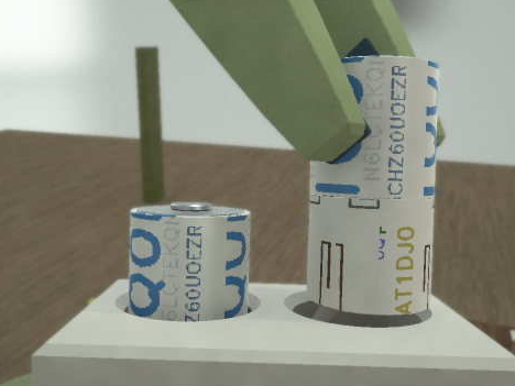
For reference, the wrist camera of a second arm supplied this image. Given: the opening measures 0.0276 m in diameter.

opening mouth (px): (355, 305)
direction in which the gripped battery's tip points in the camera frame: [-0.03, 1.00, 0.02]
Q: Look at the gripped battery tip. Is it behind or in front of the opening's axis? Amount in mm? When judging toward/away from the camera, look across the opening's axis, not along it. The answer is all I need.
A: 1 mm in front
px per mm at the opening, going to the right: 4.7
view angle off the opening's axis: 75.7 deg
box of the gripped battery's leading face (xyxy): [306, 285, 429, 316]
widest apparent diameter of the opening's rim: 129 px
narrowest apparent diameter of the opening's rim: 32 px
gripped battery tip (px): (366, 299)
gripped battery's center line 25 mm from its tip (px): (370, 183)
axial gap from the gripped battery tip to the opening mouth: 2 mm
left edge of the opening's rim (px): (293, 300)
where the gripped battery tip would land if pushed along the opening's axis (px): (366, 307)
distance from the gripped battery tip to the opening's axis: 3 mm
